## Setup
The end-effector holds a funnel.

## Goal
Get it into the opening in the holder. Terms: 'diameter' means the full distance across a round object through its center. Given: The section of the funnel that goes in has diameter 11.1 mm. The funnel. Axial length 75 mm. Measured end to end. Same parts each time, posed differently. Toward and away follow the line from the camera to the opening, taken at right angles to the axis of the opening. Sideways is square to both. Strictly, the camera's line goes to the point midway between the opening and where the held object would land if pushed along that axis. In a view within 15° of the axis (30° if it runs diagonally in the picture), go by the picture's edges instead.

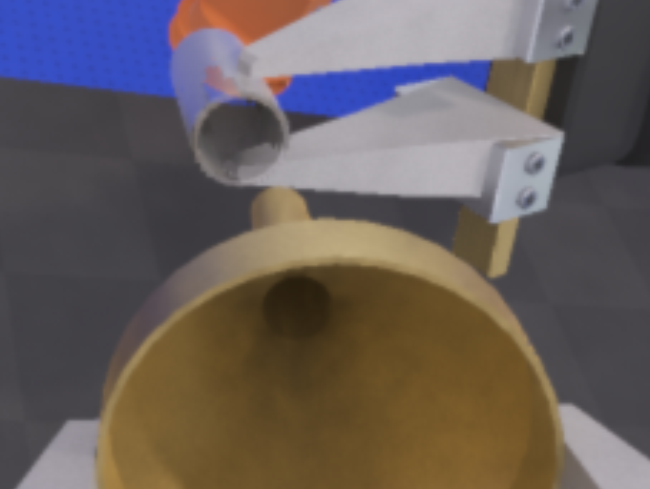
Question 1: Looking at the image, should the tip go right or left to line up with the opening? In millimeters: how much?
1 mm left
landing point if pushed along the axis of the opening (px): (261, 174)

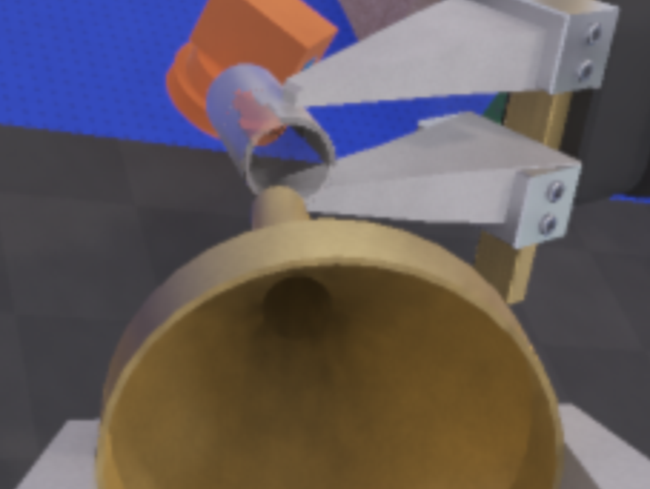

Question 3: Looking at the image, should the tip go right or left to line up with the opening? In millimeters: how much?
7 mm right

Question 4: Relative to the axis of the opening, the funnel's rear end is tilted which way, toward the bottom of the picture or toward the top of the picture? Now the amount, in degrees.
4 degrees down
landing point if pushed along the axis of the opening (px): (249, 165)

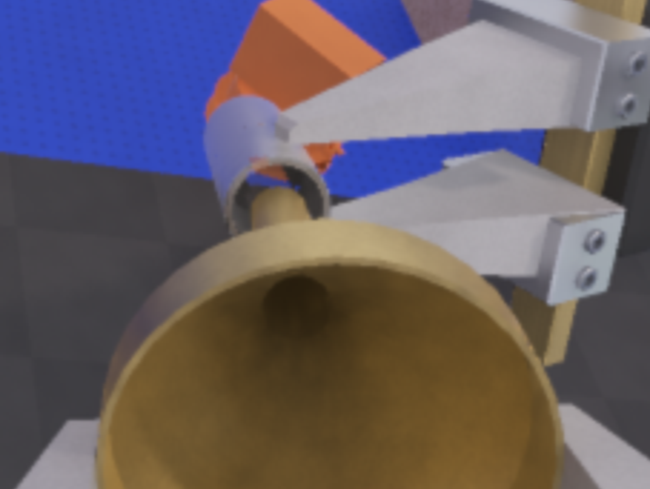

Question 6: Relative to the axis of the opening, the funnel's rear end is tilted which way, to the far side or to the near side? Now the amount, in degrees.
4 degrees to the far side
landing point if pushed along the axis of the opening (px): (278, 211)
